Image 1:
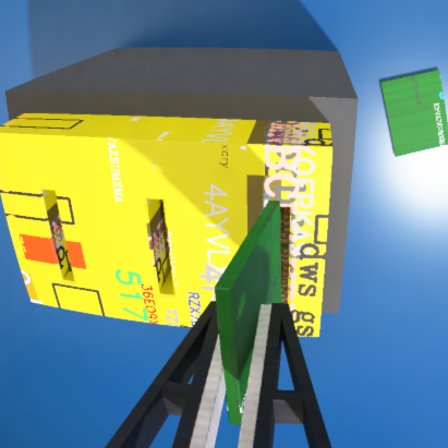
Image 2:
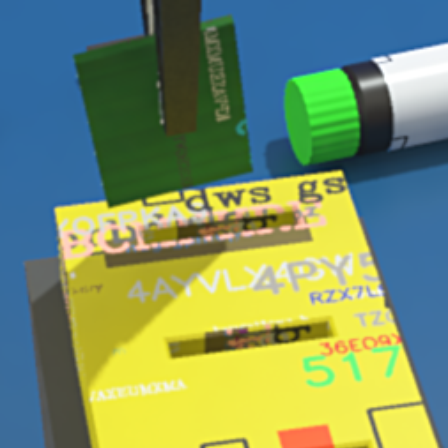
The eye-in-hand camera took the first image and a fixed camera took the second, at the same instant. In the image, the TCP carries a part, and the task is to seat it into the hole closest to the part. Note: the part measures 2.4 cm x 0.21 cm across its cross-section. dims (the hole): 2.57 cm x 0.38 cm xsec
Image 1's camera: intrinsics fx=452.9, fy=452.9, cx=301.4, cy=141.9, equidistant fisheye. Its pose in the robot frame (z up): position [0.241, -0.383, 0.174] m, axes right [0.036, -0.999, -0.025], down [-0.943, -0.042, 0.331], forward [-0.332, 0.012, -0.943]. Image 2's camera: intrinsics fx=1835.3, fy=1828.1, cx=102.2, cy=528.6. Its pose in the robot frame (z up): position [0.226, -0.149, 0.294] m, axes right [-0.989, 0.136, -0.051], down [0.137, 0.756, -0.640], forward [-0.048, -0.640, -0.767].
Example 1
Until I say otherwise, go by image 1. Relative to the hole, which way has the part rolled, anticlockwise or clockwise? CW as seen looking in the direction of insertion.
anticlockwise

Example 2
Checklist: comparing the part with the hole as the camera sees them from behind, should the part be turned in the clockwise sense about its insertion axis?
Yes

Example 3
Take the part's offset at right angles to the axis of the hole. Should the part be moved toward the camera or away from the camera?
away from the camera

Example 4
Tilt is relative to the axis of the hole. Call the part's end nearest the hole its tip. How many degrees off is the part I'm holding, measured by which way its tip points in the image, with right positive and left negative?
7°

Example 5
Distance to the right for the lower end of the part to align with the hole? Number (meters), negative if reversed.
0.0009

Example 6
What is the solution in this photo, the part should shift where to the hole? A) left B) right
B

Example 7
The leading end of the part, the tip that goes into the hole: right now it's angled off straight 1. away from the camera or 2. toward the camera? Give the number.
1

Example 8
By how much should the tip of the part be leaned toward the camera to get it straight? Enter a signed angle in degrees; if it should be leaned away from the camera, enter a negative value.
6°
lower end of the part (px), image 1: (275, 259)
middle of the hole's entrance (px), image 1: (280, 260)
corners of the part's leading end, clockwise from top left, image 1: (269, 199), (280, 200), (282, 311), (271, 310)
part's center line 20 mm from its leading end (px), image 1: (250, 316)
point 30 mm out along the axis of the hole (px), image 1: (268, 361)
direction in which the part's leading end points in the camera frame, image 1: [0.14, -0.21, 0.97]
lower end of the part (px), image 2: (179, 186)
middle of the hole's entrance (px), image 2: (220, 225)
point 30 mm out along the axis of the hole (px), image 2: (219, 74)
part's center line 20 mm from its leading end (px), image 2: (163, 97)
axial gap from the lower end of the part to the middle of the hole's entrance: 0.0094 m
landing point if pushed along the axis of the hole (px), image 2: (180, 231)
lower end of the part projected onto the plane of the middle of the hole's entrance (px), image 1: (279, 234)

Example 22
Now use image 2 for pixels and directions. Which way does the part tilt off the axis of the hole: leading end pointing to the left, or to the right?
right

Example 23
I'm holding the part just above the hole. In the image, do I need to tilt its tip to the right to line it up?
No

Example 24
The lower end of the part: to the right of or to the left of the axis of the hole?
left

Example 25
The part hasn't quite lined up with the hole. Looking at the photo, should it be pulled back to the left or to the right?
It should be pulled back to the right.
